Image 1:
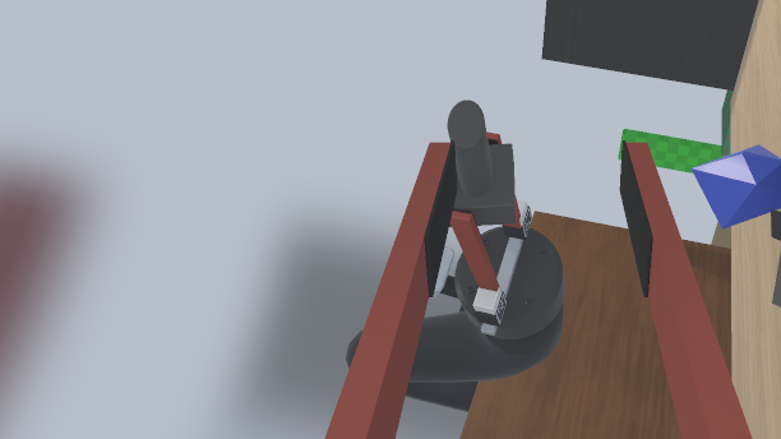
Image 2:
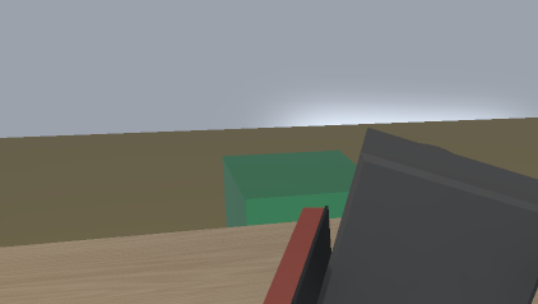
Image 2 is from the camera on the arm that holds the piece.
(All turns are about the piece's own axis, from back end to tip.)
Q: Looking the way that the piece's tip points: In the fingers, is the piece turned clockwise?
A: yes

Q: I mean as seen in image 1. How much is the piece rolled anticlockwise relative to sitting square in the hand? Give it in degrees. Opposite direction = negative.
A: +18

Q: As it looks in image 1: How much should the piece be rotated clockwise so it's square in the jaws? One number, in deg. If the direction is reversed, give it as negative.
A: +18

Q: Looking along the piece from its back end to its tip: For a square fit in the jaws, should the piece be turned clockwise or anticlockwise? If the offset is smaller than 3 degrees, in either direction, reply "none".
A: anticlockwise
